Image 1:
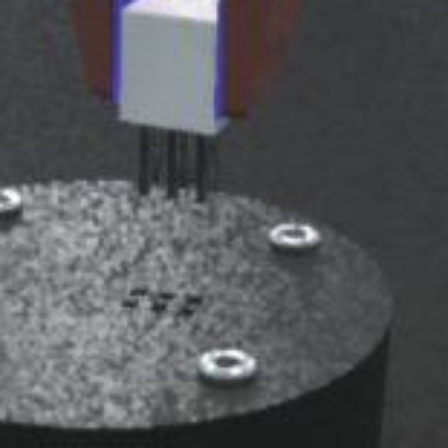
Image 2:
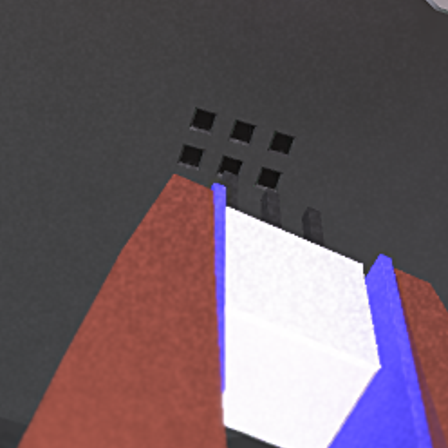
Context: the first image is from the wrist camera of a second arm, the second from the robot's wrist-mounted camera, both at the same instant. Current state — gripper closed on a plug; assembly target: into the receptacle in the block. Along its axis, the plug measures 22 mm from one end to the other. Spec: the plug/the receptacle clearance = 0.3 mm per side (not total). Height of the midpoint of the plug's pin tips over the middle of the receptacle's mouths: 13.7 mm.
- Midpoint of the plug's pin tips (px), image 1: (178, 192)
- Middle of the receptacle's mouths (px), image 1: (162, 301)
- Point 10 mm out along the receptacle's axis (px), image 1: (164, 225)
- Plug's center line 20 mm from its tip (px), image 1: (182, 27)
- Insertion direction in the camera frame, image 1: [-0.01, 0.87, 0.49]
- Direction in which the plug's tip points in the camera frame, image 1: [-0.01, 0.87, 0.49]
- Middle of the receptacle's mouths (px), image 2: (236, 151)
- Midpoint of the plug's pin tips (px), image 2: (259, 215)
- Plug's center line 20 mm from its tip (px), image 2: (266, 363)
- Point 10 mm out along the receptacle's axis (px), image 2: (237, 204)
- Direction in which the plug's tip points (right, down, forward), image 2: [-0.05, -0.49, 0.87]
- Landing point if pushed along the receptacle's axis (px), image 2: (256, 139)
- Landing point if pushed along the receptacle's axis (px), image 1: (175, 298)
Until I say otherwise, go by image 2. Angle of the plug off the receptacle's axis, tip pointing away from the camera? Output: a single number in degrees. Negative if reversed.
0
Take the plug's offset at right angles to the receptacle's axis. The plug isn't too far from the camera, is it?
No, it isn't.
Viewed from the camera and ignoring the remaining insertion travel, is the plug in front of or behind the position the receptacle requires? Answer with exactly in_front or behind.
in_front
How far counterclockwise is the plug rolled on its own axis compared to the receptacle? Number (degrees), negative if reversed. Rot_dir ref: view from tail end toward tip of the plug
-8
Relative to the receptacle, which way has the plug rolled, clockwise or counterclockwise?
Clockwise
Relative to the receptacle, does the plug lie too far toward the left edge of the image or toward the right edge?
It lies too far toward the right edge.
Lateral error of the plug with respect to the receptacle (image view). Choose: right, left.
Right
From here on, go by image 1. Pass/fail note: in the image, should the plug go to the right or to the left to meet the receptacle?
To the left
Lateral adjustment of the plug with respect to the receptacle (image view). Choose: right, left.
Left
